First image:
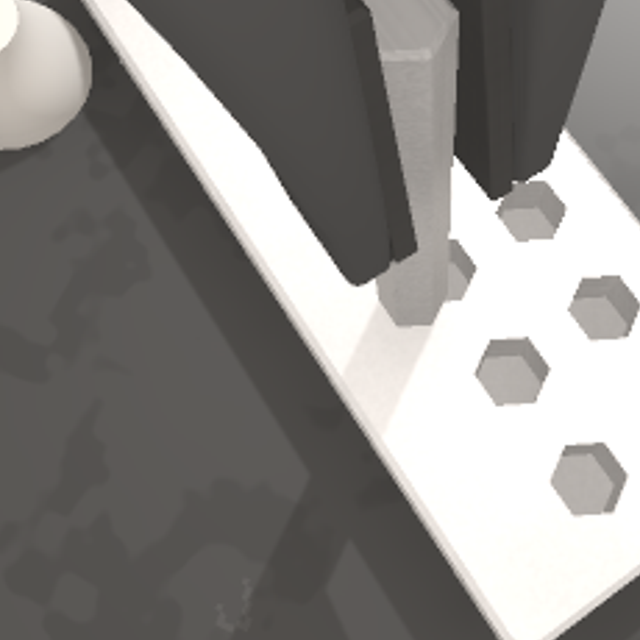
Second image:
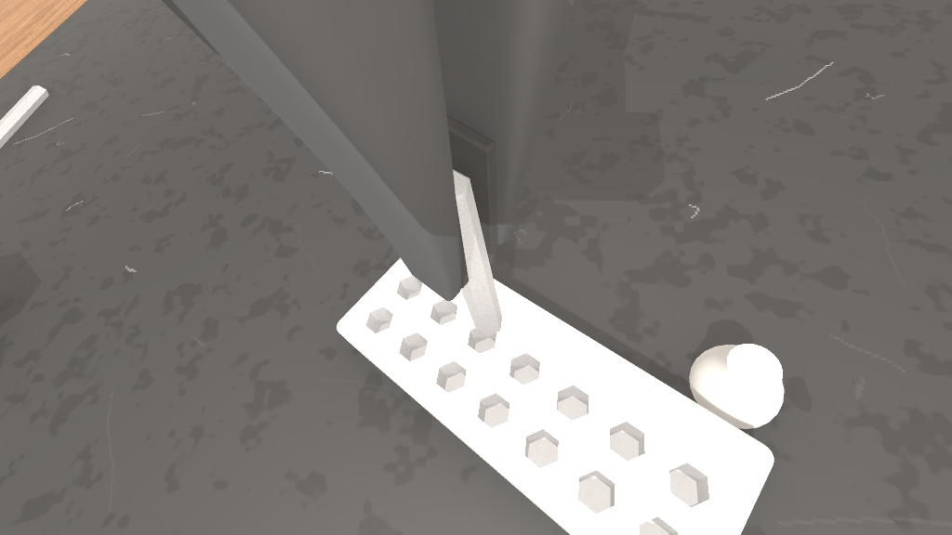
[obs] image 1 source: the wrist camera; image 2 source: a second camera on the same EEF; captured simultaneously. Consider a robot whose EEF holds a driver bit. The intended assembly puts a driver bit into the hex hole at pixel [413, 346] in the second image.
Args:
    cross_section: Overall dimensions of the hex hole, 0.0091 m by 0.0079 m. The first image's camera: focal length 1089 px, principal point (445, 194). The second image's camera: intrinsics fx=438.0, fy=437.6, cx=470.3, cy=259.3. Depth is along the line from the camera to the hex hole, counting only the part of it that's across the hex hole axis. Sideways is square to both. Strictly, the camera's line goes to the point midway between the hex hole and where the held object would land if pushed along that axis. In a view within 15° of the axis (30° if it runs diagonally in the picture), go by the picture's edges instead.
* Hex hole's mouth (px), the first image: (604, 307)
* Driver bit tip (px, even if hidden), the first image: (412, 298)
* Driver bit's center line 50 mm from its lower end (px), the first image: (403, 98)
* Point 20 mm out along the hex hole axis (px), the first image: (634, 257)
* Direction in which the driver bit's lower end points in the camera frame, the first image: [-0.01, 0.40, 0.92]
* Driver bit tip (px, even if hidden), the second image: (489, 323)
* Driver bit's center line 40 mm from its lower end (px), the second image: (467, 252)
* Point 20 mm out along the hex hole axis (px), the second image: (391, 317)
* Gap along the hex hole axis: 0 mm
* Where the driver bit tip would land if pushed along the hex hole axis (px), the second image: (489, 323)
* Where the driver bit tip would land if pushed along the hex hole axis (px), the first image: (413, 299)

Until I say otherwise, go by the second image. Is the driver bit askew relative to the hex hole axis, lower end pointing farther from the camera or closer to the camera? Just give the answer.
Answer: Farther

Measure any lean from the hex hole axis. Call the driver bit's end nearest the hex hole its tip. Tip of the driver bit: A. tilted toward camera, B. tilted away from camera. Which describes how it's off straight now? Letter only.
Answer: B

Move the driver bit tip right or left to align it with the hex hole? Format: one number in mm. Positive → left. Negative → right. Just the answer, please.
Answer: 23

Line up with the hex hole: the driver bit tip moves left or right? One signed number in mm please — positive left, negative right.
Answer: 23

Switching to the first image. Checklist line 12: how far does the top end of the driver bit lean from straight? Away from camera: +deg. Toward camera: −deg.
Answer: 2.6°

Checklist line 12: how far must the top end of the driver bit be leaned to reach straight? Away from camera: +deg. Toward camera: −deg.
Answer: -2.6°
